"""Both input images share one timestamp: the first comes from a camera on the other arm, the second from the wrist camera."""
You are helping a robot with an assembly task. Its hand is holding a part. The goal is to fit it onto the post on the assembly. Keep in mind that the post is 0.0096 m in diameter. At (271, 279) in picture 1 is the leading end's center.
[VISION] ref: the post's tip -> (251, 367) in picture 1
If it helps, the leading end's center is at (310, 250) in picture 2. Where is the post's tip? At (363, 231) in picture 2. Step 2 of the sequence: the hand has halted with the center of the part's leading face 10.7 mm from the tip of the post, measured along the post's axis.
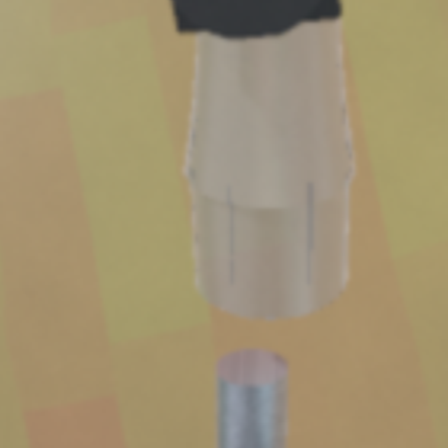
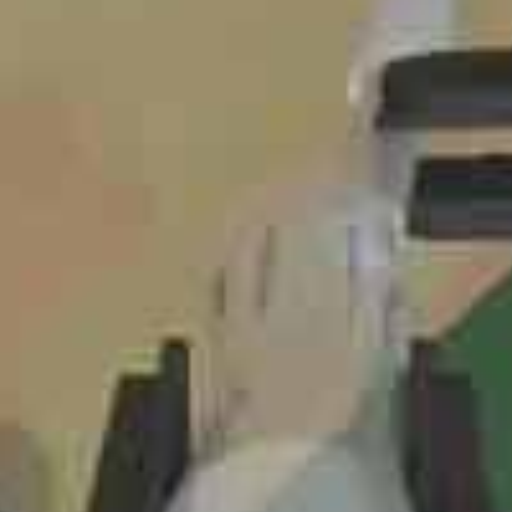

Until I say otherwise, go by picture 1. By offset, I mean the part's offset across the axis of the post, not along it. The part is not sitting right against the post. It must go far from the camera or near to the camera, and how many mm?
Near to the camera, by 4.8 mm.
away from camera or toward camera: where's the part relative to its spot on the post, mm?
away from camera, 4.8 mm
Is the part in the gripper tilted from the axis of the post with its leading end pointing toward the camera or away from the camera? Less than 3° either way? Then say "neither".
away
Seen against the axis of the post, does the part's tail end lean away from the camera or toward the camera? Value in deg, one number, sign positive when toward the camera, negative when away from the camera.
5
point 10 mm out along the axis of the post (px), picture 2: (356, 266)
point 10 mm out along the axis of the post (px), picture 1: (252, 300)
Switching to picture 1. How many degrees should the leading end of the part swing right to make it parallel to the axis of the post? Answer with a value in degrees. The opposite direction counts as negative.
-1
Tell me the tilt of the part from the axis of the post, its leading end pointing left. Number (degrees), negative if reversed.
-1
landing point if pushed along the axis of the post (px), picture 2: (320, 214)
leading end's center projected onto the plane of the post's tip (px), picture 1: (270, 348)
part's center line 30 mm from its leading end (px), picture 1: (269, 63)
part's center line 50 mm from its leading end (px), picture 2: (295, 485)
